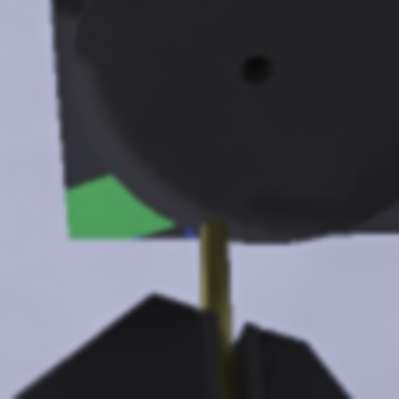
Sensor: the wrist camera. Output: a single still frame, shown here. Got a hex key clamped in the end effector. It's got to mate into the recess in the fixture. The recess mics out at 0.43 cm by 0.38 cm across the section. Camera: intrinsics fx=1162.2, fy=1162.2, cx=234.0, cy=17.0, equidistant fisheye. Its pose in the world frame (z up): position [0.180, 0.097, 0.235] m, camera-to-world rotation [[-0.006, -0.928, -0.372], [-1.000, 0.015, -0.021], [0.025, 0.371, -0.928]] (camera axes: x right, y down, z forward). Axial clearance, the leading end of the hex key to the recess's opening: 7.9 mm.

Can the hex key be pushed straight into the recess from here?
Not yet. Twist the hex key 23° counterclockwise, as seen from its tail end. Move the hex key 6.8 mm right and 19.0 mm toward the camera. Then guide it straight in.
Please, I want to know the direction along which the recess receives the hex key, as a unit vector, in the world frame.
[0.00, 0.00, -1.00]
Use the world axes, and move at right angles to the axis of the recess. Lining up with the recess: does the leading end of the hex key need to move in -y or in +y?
-y
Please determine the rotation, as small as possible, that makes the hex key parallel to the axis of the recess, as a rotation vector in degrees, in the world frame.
[0, 0, 0]
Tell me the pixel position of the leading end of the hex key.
(214, 228)
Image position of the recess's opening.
(257, 70)
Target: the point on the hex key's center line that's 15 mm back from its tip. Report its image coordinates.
(215, 293)
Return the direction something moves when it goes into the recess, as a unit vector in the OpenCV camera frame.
[-0.03, -0.37, 0.93]
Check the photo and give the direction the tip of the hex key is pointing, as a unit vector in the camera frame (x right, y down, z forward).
[-0.03, -0.37, 0.93]
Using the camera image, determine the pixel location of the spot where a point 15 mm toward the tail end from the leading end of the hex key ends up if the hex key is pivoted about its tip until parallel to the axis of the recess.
(215, 293)
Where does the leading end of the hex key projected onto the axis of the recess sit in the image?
(259, 96)
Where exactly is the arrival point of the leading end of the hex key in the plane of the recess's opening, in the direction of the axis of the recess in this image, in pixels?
(213, 198)
